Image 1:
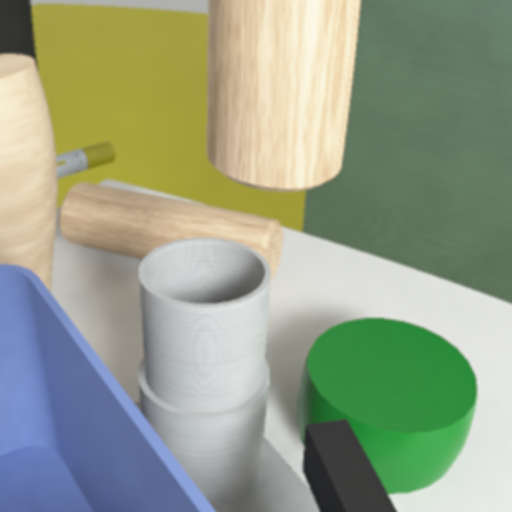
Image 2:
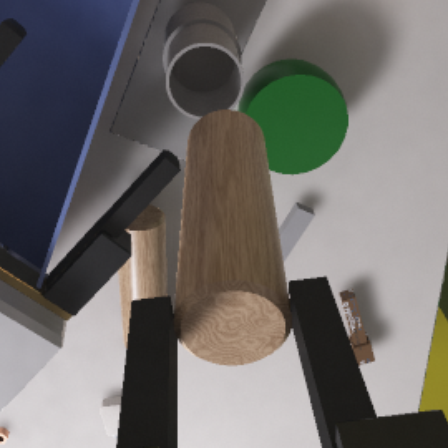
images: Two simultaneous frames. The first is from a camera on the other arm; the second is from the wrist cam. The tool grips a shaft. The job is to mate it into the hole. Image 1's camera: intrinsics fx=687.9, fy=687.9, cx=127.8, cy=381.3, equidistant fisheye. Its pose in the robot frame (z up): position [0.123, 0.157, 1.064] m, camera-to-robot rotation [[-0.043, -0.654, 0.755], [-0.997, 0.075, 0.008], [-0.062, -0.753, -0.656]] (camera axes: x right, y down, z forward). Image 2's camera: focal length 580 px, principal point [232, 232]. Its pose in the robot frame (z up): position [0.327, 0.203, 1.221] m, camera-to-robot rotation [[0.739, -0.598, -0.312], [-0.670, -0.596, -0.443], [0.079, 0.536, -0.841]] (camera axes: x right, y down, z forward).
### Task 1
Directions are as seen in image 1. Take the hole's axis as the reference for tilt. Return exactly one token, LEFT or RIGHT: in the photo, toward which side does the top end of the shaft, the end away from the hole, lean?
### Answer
RIGHT
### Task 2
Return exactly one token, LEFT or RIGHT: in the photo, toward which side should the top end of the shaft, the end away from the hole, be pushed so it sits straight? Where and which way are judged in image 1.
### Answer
LEFT
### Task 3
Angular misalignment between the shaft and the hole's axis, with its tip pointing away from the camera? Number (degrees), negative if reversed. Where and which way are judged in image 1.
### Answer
4
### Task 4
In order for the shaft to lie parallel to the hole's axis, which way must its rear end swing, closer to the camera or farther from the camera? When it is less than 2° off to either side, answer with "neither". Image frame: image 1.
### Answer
Farther
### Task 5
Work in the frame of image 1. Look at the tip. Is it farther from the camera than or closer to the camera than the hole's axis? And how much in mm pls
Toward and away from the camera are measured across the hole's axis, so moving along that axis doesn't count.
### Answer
Closer, 2.0 mm
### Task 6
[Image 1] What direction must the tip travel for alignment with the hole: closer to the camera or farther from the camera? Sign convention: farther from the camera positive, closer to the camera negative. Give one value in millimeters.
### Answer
2.0
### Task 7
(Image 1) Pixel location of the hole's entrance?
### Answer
[204, 269]
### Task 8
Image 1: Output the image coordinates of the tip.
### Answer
[273, 162]
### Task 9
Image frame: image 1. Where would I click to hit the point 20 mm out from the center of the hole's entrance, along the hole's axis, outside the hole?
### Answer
[204, 202]
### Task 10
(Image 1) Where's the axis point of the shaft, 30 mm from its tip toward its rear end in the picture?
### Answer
[281, 43]
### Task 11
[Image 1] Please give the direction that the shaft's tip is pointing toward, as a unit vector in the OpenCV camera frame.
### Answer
[0.05, 0.70, 0.72]
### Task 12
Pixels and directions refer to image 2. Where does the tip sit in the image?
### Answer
[226, 143]
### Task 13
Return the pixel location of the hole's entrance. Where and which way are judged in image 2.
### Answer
[205, 82]
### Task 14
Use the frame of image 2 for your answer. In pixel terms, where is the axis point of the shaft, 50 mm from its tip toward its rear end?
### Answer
[228, 211]
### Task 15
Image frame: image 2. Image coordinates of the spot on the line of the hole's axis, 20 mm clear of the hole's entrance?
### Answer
[207, 98]
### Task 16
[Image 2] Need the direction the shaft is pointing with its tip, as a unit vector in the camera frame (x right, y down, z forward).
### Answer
[-0.03, -0.59, 0.81]
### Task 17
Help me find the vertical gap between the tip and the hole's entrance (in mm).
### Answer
32.3 mm
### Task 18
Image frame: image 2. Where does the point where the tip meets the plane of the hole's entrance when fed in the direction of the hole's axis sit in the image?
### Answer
[221, 115]
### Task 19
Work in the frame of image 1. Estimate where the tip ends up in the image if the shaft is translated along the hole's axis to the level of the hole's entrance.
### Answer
[267, 276]
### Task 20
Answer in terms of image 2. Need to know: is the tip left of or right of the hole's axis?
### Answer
Right
